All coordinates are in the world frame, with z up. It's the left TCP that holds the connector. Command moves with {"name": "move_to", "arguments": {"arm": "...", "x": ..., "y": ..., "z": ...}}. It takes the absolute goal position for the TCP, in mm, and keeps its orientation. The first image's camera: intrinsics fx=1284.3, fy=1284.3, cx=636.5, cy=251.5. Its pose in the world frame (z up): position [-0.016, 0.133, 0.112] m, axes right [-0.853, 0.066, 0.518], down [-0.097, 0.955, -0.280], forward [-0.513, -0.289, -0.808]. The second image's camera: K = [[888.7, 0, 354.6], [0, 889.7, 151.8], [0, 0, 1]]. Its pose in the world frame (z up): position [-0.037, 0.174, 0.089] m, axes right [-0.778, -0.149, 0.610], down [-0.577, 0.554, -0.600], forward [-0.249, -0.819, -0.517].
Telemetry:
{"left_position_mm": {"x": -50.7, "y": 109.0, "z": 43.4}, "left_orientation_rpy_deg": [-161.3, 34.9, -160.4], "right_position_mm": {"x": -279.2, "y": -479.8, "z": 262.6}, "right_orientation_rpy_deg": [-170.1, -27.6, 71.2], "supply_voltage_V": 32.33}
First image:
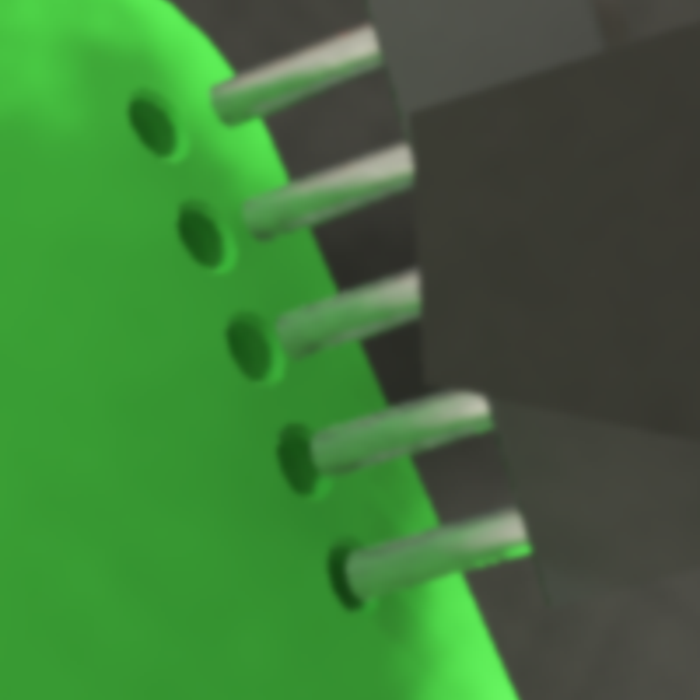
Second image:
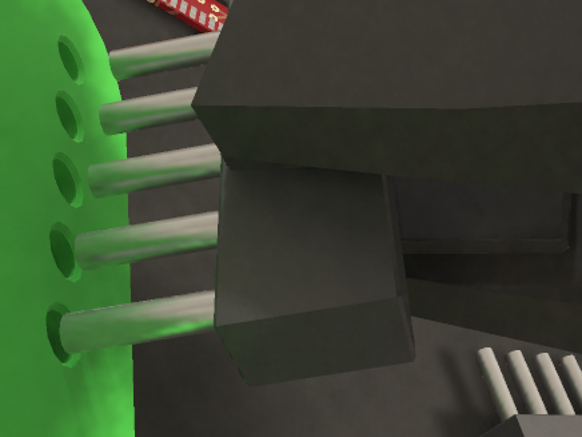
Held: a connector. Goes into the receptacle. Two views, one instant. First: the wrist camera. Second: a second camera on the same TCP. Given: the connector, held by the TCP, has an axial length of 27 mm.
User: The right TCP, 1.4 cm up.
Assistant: {"name": "move_to", "arguments": {"arm": "right", "x": -279.2, "y": -479.8, "z": 276.6}}
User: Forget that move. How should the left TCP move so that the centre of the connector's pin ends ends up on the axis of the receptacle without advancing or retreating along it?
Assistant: {"name": "move_to", "arguments": {"arm": "left", "x": -49.8, "y": 109.2, "z": 44.0}}
